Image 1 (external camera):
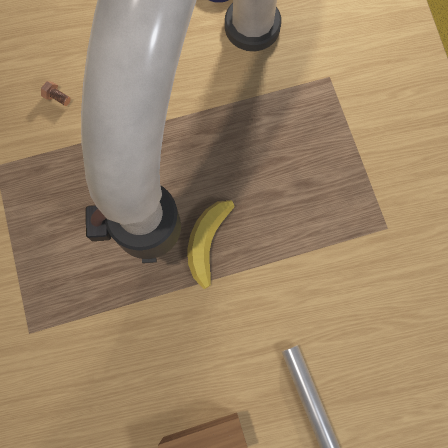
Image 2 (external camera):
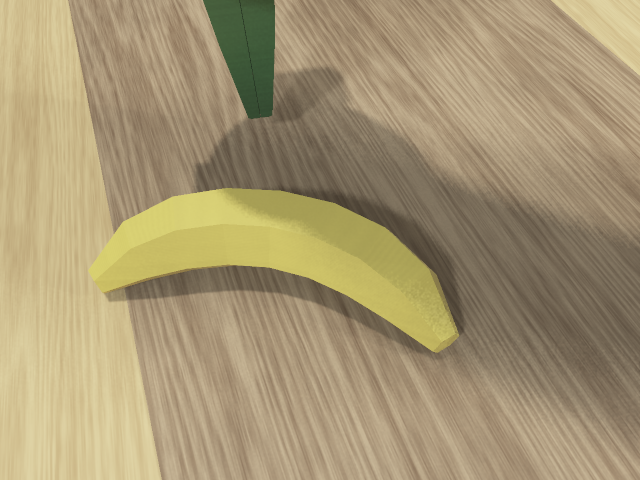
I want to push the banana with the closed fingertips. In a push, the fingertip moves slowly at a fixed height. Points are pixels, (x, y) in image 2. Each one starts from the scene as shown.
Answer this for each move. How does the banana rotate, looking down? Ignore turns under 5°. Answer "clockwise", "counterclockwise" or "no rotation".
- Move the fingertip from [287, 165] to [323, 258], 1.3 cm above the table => clockwise
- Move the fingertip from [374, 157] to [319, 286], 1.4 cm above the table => clockwise
